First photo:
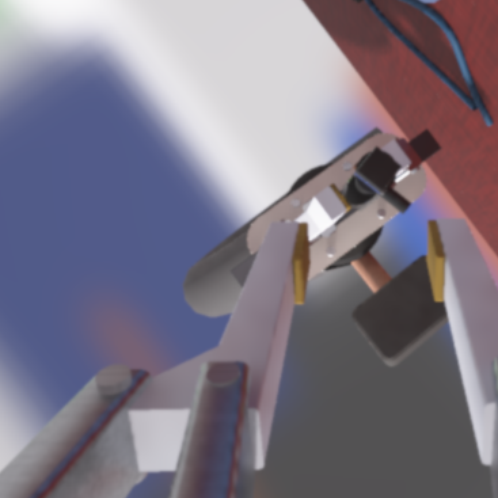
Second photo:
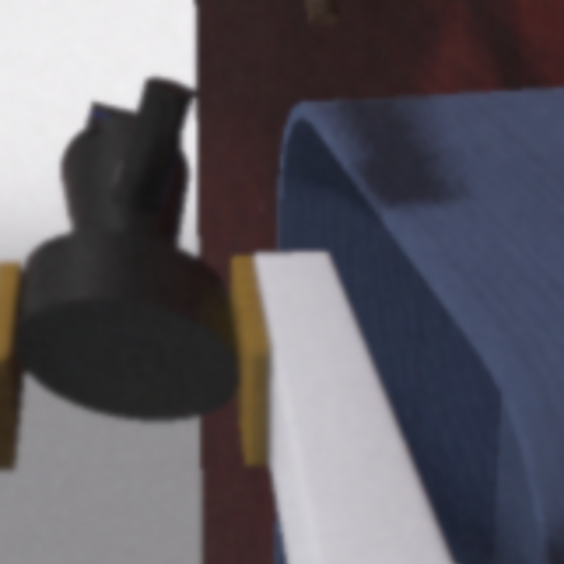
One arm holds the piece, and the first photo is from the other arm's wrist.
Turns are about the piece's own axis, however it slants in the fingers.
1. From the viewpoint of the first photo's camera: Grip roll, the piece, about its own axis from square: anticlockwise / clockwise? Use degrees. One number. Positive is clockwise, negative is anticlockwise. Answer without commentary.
-15
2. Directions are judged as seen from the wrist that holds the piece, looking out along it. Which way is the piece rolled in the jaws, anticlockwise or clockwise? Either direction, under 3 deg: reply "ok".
clockwise
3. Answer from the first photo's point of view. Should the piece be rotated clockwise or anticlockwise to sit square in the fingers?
clockwise
